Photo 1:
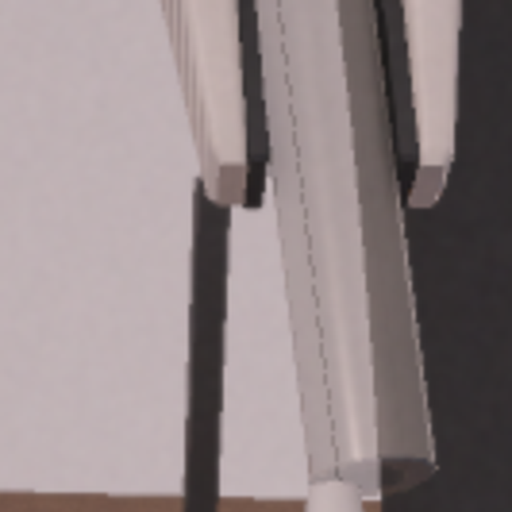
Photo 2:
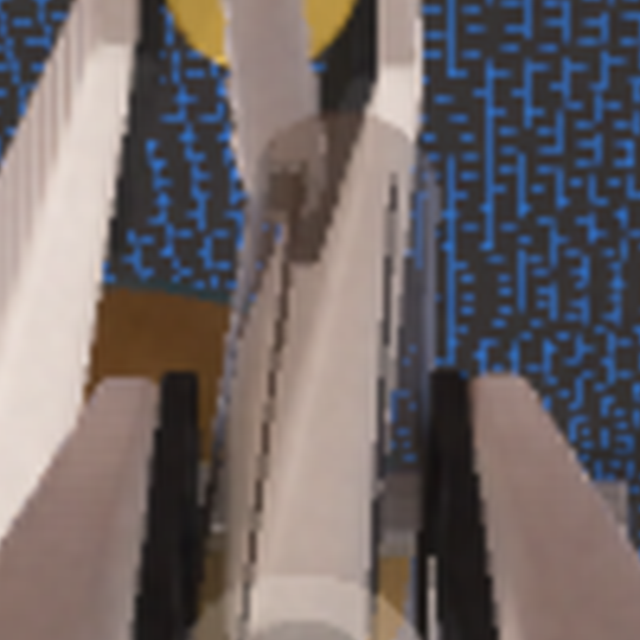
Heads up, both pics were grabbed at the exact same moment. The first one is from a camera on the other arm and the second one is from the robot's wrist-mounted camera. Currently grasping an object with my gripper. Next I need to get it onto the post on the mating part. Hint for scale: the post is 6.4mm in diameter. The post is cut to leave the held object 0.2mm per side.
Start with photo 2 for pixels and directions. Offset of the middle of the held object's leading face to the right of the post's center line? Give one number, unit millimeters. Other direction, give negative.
4

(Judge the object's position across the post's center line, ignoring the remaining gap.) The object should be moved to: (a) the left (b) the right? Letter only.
a

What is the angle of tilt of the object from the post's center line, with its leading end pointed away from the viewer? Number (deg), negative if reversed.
4

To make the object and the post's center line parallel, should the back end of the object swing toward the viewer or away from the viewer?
away

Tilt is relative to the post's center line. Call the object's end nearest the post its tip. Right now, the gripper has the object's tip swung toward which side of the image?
Right
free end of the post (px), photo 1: [334, 488]
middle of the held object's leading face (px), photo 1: [373, 479]
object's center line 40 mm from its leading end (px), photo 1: [323, 90]
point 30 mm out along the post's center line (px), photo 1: [334, 184]
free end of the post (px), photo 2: [284, 191]
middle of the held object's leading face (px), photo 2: [344, 192]
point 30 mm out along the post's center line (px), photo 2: [315, 465]
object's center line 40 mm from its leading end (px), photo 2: [314, 548]
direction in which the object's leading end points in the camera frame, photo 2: [0.00, -0.50, 0.87]
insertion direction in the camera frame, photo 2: [-0.12, -0.54, 0.83]
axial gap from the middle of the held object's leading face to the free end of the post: 1 mm
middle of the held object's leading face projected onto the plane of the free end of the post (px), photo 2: [342, 184]
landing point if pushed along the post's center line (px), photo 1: [373, 490]
